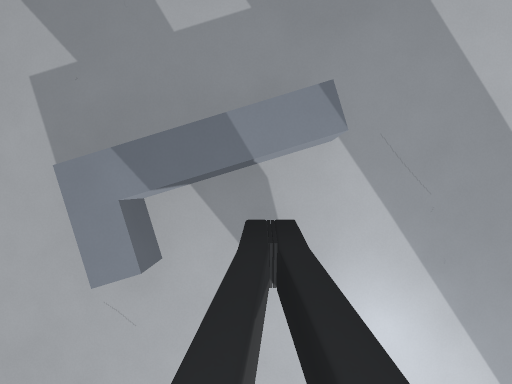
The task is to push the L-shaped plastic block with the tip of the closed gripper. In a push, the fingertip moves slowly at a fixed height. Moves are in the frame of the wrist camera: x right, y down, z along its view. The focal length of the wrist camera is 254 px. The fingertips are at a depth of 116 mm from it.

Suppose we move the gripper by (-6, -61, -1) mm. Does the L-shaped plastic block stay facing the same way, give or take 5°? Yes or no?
No

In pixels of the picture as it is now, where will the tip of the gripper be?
(258, 105)

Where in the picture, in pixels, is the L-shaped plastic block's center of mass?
(187, 170)

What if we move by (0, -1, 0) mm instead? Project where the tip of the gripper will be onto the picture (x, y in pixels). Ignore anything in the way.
(270, 238)

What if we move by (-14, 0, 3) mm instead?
(239, 238)

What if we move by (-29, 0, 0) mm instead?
(205, 240)

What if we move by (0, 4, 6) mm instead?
(269, 246)

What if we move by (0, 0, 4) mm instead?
(269, 238)
